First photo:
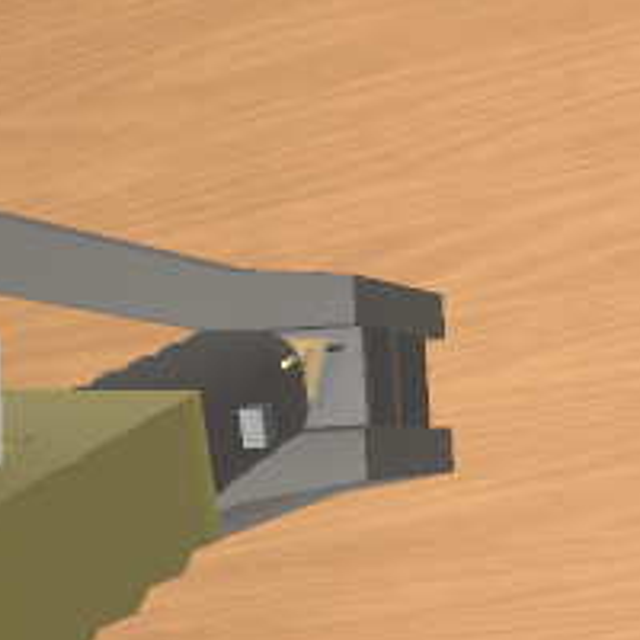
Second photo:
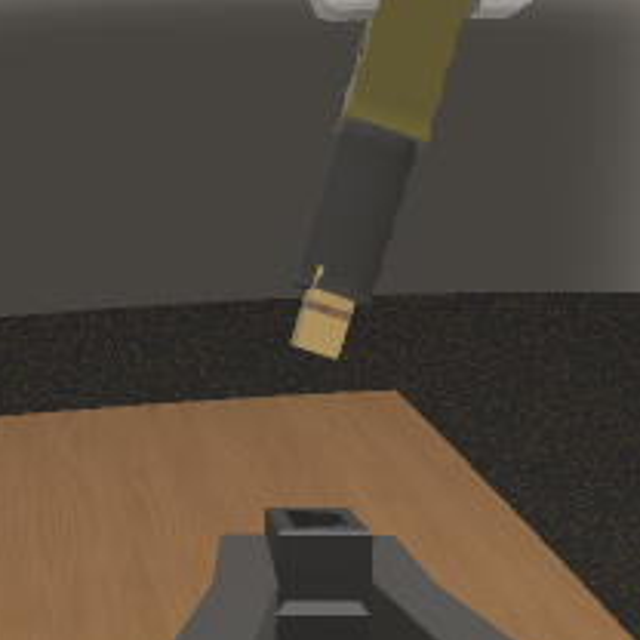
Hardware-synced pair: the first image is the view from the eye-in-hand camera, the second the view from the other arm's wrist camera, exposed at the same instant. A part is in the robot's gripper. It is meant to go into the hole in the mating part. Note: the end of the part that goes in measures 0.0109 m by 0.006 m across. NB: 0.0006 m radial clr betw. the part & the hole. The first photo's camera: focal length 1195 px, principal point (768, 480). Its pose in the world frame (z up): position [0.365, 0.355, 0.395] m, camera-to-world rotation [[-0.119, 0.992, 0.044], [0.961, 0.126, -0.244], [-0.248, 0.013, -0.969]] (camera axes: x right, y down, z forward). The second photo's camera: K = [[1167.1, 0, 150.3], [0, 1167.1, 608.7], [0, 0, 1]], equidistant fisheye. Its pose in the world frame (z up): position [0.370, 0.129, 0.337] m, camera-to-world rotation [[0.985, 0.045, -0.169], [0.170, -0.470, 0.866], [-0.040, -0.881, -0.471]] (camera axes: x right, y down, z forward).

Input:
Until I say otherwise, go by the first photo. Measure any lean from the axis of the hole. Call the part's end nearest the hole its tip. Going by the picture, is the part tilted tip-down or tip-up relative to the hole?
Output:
tip-up
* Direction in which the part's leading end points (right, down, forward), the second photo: [-0.28, 0.93, 0.25]
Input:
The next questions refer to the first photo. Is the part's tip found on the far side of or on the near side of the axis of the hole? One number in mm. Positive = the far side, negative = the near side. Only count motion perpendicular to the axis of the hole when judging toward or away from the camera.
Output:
-7.5
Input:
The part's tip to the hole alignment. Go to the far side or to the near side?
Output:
Far side
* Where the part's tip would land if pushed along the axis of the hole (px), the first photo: (357, 377)
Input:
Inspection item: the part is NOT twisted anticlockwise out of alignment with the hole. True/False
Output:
True
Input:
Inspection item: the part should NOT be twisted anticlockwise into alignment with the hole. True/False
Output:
False
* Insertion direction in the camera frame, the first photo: [0.02, -0.04, 1.00]
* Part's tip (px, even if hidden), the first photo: (276, 367)
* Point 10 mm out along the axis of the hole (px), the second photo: (318, 442)
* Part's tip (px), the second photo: (313, 352)
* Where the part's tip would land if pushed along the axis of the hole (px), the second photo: (310, 508)
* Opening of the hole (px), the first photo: (292, 379)
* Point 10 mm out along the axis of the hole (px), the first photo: (252, 375)
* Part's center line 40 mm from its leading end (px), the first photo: (33, 511)
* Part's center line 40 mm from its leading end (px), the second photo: (398, 73)
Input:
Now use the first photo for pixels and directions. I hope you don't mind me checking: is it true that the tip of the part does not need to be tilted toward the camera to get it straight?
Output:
No
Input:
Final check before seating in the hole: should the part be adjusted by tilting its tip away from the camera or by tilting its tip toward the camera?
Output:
It should be adjusted by tilting its tip 3° toward the camera.
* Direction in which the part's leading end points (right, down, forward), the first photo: [0.00, -0.32, 0.95]
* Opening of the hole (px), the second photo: (316, 518)
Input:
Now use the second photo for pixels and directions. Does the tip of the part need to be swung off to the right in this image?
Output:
Yes.
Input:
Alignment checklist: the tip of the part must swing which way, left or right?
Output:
right
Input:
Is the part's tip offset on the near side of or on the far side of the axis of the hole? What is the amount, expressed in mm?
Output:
Far side, 7.5 mm
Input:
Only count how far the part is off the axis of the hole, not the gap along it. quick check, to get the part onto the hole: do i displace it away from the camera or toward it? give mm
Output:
toward the camera, 7.5 mm
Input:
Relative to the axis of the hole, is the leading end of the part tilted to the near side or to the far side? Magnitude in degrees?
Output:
Near side, 3°
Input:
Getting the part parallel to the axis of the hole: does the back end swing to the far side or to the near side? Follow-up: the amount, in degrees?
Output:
Near side, 3°
